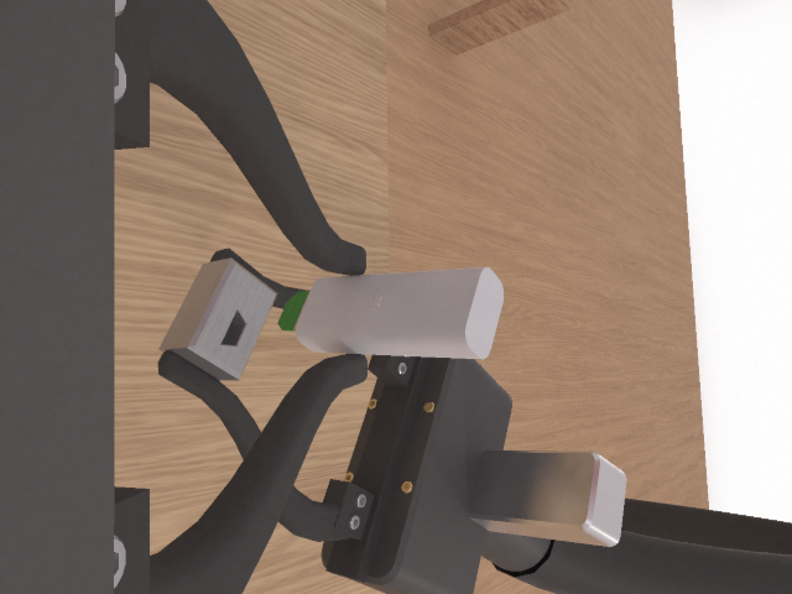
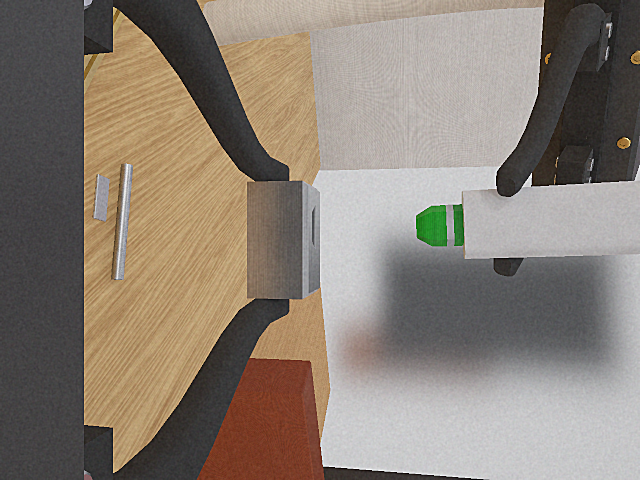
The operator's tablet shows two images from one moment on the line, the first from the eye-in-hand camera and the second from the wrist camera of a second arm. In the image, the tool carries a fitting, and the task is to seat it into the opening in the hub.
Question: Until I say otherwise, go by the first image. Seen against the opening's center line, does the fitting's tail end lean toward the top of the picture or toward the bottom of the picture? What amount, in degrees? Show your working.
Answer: Tip at (285, 315)
50 mm back along its center line: (443, 313)
If it were straight, that would be at (439, 299)
The difference has a component of 14.3 px toward the bottom of the picture
At about 4.68 px/mm, that's 14.3 / 4.68 = 3.1 mm
Its tail end leans asin(3.1 / 50) = 4° that way, so its tip points toward the top of the picture
Answer: 4° down
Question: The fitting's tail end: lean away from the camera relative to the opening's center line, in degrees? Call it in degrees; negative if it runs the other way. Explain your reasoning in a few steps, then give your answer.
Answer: If it were straight, the fitting would be seen about 41° from end-on
It's seen about 42° from end-on
Its tail end leans 42 - 41 = 1° further from the camera, so its tip points nearer to the camera
Answer: 1
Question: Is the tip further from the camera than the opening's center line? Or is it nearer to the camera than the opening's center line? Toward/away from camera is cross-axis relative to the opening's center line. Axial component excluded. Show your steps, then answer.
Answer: The first image: tip at (285, 315), opening at (235, 330)
The second image: tip at (416, 226), opening at (313, 227)
Let g be the gap along the axis, d the offset away from the first image's camera, and s the offset downward in the first image
s ≈ -3.0 mm
In the first image it looks 12.9 mm out along the axis: 0.59 g + 0.81 d + 0.01 s = 12.9
In the second image it looks 28.6 mm out along the axis: 0.98 g - 0.16 d - 0.1 s = 28.6
Solving: g = 28.1 mm, d = -4.5 mm
Answer: nearer
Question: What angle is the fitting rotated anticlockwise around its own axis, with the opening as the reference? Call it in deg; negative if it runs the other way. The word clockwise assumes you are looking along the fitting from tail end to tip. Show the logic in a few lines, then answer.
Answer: Across its tip, its midline runs from (280, 325) to (289, 304)
Matched to the opening, that would run from (280, 325) to (289, 305)
So it's rolled about 1° anticlockwise
Answer: 1
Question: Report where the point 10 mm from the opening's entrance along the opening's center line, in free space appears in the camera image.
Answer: (256, 328)
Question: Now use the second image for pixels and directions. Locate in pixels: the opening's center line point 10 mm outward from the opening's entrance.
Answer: (349, 227)
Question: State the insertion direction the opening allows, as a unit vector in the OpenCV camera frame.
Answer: [-0.98, 0.00, 0.18]
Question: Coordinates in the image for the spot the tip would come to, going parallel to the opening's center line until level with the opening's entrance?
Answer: (317, 227)
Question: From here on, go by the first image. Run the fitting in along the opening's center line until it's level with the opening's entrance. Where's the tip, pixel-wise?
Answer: (222, 321)
